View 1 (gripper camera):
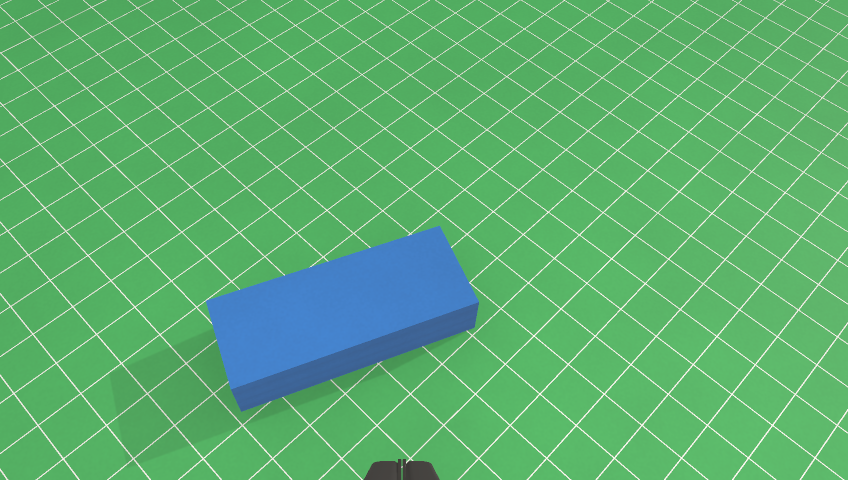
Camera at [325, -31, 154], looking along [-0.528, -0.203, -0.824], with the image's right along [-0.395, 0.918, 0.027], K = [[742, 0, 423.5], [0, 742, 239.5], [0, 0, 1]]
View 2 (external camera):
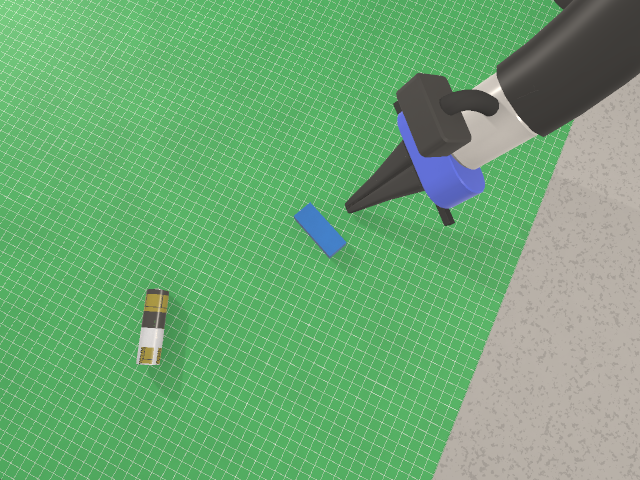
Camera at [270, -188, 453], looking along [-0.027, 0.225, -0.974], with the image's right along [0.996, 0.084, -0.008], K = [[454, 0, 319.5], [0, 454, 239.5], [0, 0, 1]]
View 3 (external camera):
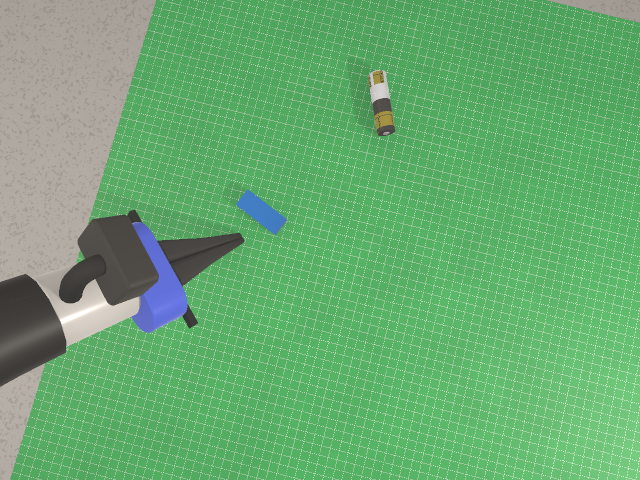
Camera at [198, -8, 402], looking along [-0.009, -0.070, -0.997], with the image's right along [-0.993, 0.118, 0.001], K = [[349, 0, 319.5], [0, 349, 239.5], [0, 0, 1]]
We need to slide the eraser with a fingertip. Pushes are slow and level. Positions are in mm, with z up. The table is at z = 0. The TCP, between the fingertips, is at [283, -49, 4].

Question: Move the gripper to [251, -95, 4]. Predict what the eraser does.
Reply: It slides, and turns clockwise by about 50° (seen from above).

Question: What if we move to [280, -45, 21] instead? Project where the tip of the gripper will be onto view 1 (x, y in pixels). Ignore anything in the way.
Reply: [427, 435]

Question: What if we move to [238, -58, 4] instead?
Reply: [446, 282]

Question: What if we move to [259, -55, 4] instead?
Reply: [422, 361]

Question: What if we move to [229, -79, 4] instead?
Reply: [381, 221]

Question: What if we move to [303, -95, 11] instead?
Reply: [141, 460]

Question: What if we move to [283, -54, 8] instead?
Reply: [381, 454]
